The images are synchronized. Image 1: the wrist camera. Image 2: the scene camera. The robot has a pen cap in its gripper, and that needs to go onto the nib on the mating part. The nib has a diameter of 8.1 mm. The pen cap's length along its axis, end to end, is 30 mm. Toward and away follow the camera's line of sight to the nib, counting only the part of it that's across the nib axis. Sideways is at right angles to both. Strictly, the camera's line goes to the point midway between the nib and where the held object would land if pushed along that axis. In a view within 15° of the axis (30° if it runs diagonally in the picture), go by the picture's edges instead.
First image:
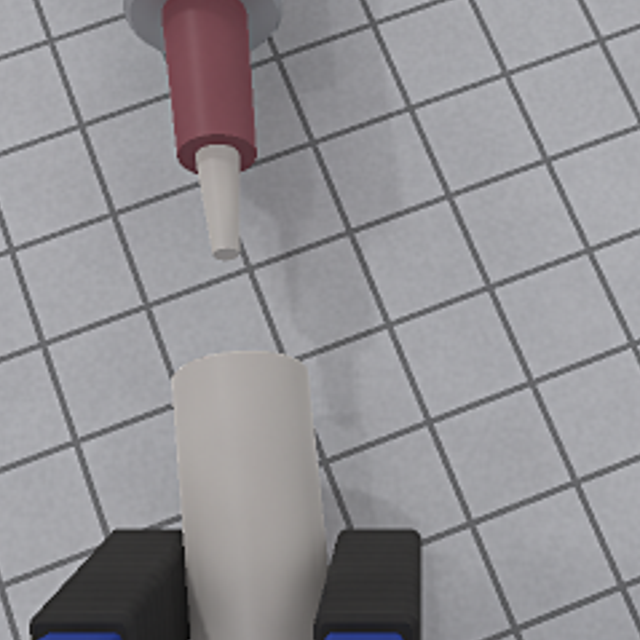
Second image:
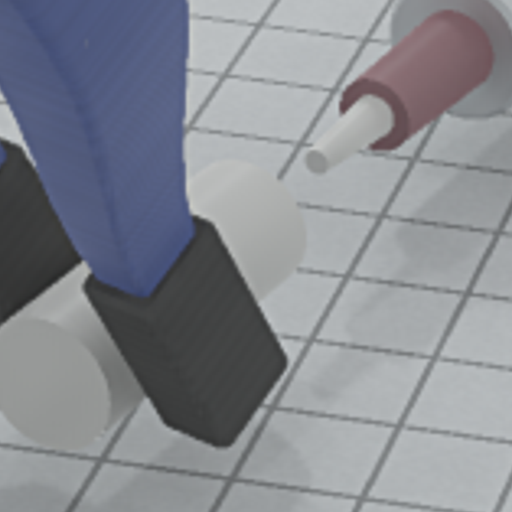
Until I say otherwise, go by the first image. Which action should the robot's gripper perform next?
It's lined up and straight, so guide it straight on.
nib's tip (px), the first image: (226, 254)
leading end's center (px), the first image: (240, 374)
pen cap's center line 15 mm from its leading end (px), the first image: (255, 540)
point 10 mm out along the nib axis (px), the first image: (235, 357)
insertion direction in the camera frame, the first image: [-0.13, -0.97, 0.23]
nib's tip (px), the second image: (316, 162)
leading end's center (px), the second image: (248, 221)
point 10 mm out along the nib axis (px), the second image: (255, 211)
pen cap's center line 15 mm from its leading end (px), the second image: (150, 300)
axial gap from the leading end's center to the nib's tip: 11.6 mm
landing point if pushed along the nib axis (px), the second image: (319, 164)
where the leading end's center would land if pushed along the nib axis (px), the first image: (229, 254)

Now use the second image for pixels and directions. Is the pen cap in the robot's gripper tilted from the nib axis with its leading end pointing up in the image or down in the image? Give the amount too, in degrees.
0°

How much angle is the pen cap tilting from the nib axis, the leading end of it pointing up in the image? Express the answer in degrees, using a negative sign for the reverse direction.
0
